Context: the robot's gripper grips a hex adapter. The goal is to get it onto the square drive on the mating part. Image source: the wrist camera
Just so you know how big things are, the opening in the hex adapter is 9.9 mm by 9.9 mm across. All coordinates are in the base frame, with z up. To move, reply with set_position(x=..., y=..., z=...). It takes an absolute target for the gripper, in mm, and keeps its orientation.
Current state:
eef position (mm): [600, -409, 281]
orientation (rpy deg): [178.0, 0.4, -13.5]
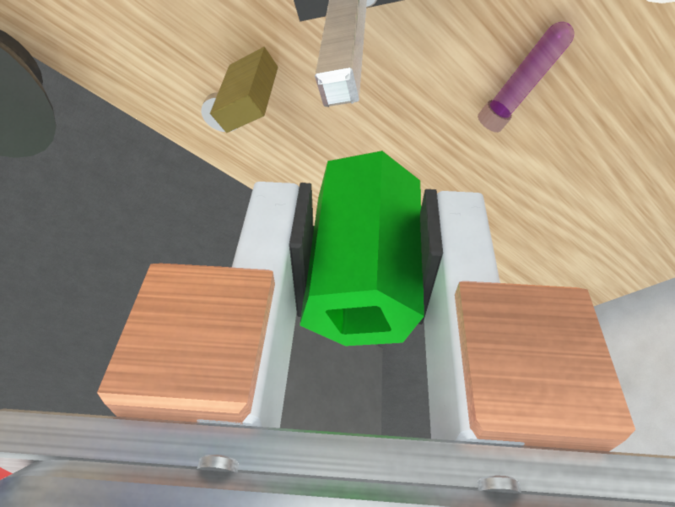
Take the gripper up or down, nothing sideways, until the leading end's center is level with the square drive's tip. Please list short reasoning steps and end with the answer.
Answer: Now at [600, -409, 281]
Move by [0, 0, -28]
x: 600 + 0 = 600
y: -409 + 0 = -409
z: 281 - 28 = 253
=> set_position(x=600, y=-409, z=253)
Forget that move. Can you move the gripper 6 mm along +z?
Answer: set_position(x=600, y=-409, z=287)
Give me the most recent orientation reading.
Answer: [178.0, 0.4, -13.5]
